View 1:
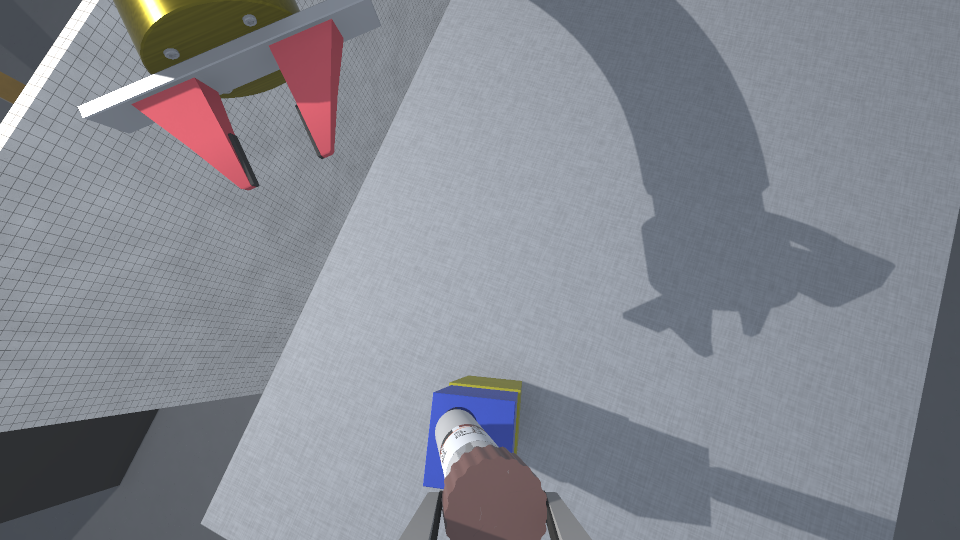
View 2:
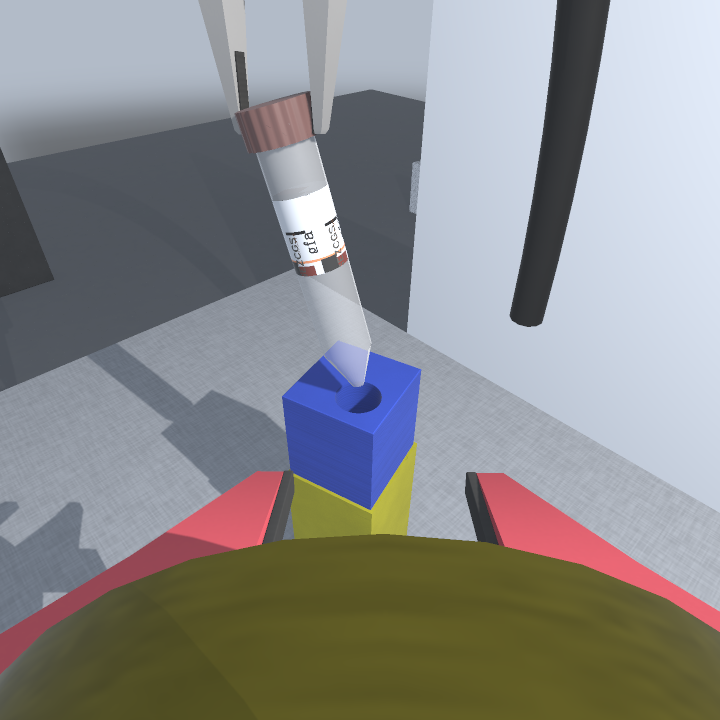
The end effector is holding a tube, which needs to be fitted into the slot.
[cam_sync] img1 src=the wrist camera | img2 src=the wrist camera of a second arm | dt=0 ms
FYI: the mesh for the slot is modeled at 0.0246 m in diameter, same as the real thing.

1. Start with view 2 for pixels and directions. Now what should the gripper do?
Swing the tube's tail end 14.7° right and 7.5° towards the camera, pivoting on its leading end. Move the tube 4 mm away from the camera. Then push it straight in.
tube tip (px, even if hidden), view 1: [452, 424]
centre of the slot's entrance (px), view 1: [458, 426]
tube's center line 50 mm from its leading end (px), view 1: [462, 444]
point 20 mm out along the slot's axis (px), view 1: [452, 433]
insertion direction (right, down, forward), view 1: [0.12, 0.21, 0.97]
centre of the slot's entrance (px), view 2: [358, 396]
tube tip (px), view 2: [358, 383]
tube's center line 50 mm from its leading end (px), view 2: [331, 294]
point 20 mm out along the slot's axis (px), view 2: [358, 367]
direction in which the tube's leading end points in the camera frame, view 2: [0.24, 0.83, 0.50]
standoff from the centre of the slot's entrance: 13 mm
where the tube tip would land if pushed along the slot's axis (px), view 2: [358, 401]
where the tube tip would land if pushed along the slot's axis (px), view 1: [456, 420]
